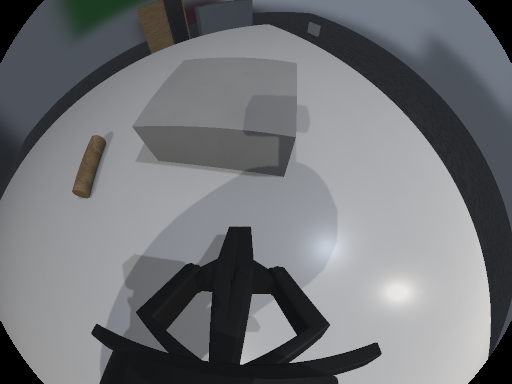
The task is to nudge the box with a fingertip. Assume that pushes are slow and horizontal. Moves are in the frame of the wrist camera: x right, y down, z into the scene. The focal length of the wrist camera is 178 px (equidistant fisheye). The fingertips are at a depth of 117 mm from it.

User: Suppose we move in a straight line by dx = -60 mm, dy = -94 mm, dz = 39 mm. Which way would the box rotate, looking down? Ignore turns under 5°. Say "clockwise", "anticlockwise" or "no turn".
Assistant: clockwise
